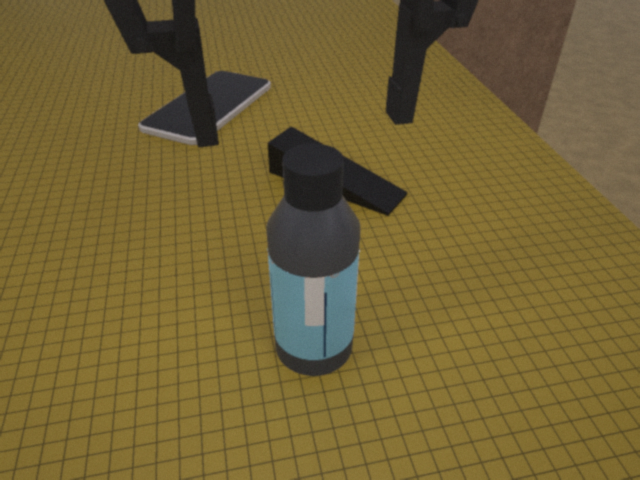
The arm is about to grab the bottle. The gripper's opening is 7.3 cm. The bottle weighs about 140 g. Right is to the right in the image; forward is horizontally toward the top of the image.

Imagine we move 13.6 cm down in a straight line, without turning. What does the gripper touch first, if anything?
The bottle
